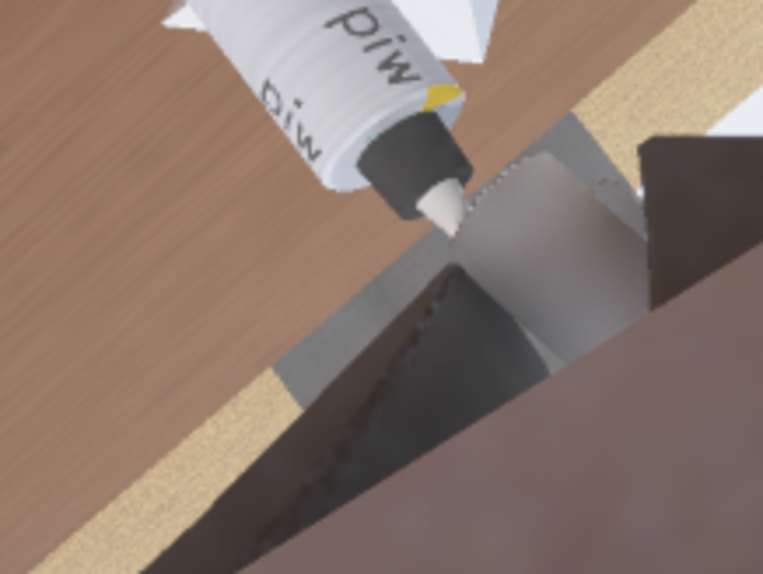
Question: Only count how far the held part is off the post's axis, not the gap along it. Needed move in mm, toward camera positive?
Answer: -4.1 mm
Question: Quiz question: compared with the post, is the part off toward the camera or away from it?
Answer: Toward it
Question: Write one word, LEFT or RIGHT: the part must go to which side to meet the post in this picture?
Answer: LEFT
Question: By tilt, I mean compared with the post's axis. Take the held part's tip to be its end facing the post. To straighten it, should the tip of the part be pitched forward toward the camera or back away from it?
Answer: The tip should be pitched forward toward the camera.
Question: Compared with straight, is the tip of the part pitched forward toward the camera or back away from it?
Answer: The tip is pitched back away from the camera.
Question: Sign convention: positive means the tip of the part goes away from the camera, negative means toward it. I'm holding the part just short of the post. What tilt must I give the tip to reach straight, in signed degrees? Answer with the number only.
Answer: -3.3
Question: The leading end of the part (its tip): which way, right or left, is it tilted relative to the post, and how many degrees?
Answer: Left, 10.3°
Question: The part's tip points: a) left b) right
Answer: a
